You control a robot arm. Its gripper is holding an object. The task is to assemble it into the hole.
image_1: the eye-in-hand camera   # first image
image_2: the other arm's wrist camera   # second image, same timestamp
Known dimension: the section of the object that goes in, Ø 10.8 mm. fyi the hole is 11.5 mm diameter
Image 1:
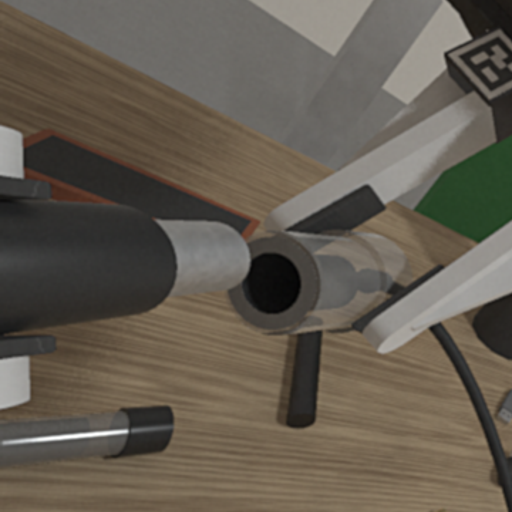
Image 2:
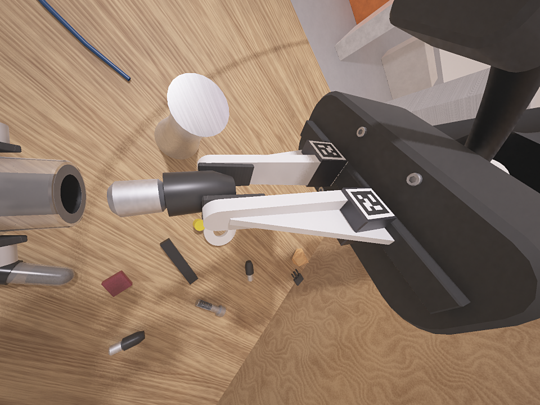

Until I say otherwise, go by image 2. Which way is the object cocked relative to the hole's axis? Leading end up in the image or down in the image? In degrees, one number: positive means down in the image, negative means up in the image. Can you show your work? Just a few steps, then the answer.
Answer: Leading end at (112, 200)
30 mm back along its center line: (216, 190)
If it were straight, that would be at (216, 198)
The difference has a component of 8.3 px up in the image
At about 2.74 px/mm, that's 8.3 / 2.74 = 3.0 mm
Its rear end leans asin(3.0 / 30) = 6° that way, so its leading end points down in the image
Answer: 6
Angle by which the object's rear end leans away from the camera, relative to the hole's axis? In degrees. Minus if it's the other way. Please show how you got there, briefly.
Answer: If it were straight, the object would be seen about 75° from end-on
It's seen about 75° from end-on
Its rear end leans 75 - 75 = 0°
Answer: 0
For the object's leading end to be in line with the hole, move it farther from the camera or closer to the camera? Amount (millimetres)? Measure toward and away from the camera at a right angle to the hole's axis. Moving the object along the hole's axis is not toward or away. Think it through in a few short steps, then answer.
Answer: Image 2: leading end at (112, 200), hole at (71, 194)
Image 1: leading end at (224, 256), hole at (271, 283)
Let g be the gap along the axis, d the offset away from image 2's camera, and s the offset downward in image 2
s ≈ 1.8 mm
In image 2 it looks 7.9 mm out along the axis: 0.93 g + 0.37 d = 7.9
In image 1 it looks -4.6 mm across the axis (down is positive): 0.65 d - 0.76 s = -4.6
Solving: g = 10.5 mm, d = -5.0 mm
Answer: 5.0 mm farther
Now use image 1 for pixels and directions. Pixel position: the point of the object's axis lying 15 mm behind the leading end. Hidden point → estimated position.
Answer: (110, 261)
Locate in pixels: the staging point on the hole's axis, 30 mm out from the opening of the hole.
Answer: (34, 289)
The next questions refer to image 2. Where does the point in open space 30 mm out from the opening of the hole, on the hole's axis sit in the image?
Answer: (184, 193)
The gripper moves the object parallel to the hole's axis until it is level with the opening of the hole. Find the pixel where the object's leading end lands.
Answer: (62, 200)
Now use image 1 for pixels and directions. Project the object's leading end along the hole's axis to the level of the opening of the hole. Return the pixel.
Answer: (283, 258)
